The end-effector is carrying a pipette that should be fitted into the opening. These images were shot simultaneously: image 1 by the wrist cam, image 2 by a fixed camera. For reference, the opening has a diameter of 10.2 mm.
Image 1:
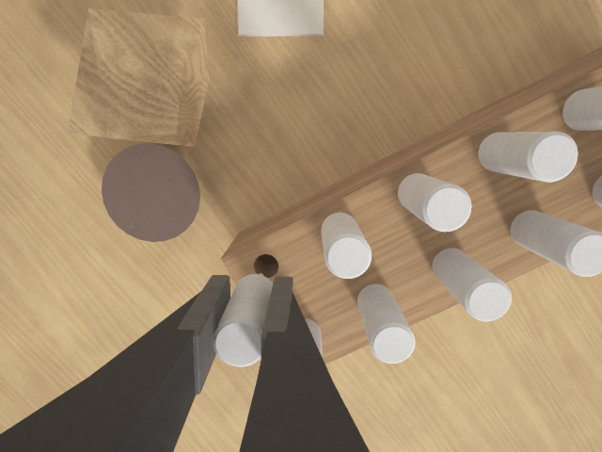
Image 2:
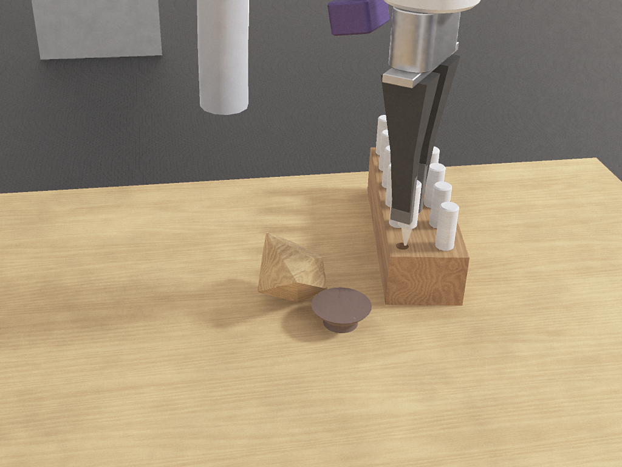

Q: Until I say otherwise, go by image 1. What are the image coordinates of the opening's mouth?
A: (266, 266)
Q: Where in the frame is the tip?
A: (260, 275)
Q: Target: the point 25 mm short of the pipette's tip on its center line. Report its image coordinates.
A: (253, 300)
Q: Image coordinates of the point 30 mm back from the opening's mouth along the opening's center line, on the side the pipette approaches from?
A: (257, 294)
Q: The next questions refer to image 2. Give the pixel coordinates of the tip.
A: (405, 244)
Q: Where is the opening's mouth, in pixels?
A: (402, 246)
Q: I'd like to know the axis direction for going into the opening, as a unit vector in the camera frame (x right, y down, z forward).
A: [-0.03, 0.85, 0.52]
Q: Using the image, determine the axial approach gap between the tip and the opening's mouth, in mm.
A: 3.0
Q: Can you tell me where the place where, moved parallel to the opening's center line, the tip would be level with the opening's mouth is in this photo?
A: (404, 248)
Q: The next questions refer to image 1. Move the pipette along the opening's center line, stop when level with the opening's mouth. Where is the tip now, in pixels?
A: (261, 273)
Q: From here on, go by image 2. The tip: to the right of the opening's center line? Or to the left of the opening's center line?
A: right
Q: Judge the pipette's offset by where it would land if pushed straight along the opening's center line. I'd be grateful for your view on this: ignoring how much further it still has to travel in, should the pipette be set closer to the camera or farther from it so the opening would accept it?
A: farther
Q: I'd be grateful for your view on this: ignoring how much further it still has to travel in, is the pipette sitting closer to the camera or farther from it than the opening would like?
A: closer
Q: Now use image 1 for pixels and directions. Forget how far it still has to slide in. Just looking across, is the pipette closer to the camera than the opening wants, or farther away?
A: farther away
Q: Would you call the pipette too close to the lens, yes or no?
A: No
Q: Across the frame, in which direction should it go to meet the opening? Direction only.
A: right
